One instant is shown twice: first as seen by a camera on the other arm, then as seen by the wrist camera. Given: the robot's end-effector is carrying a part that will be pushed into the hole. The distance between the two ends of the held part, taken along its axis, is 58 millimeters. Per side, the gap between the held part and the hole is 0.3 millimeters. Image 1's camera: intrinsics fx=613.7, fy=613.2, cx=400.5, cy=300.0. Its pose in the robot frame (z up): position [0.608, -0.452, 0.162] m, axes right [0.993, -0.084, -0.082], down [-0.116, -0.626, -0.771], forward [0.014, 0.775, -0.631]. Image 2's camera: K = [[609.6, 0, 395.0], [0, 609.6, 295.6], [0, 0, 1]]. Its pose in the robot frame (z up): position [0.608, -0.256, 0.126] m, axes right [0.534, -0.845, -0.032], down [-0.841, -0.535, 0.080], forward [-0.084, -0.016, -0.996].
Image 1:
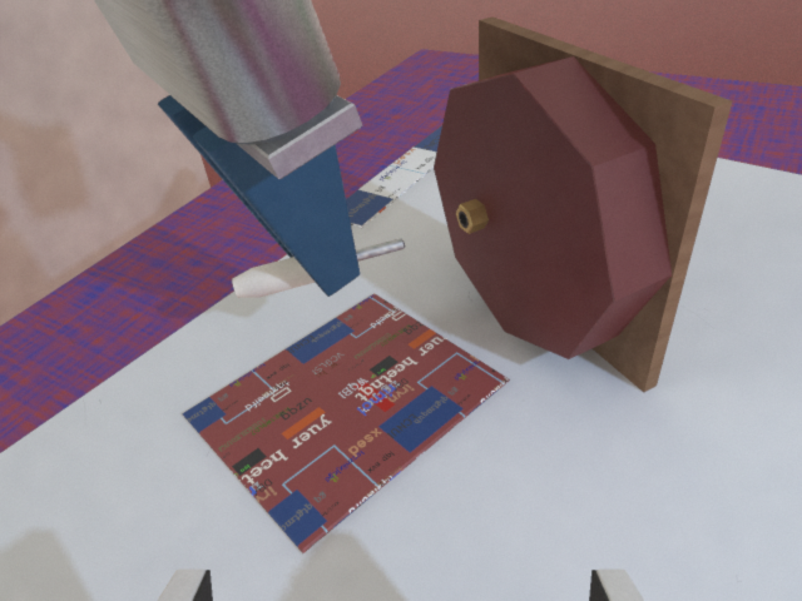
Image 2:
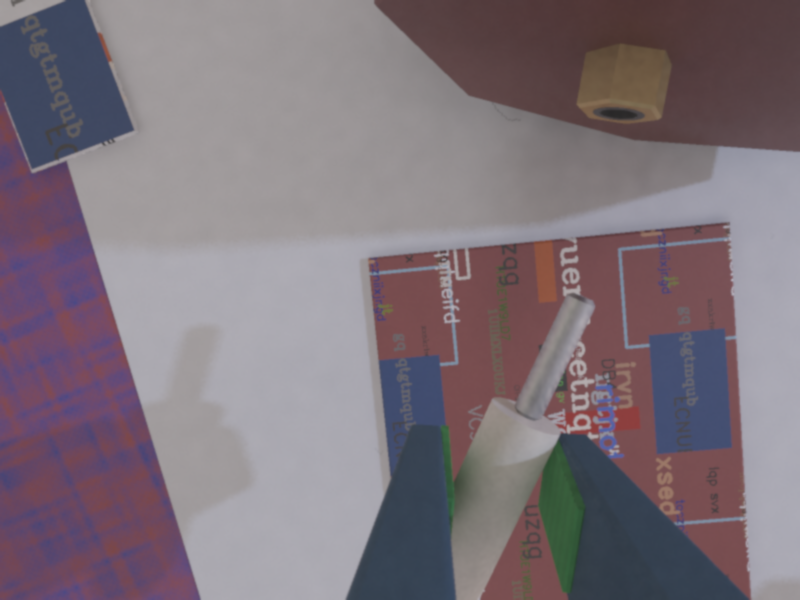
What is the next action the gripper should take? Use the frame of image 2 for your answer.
Swing the part's back end 14° right, pivoting on its tip. Shift the part 0.6 mm toward the camera. Then guide it straight in.
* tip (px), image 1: [403, 243]
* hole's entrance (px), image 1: [463, 219]
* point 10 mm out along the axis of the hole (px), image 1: [439, 228]
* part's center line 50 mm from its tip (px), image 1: [260, 281]
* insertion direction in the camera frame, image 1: [0.88, -0.35, 0.32]
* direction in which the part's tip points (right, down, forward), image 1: [0.96, -0.27, 0.10]
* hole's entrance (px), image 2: [618, 113]
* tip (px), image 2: [582, 296]
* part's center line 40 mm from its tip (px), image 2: [461, 550]
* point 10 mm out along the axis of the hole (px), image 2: [604, 191]
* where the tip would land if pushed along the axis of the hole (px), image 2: [616, 114]
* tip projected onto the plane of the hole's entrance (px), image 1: [463, 221]
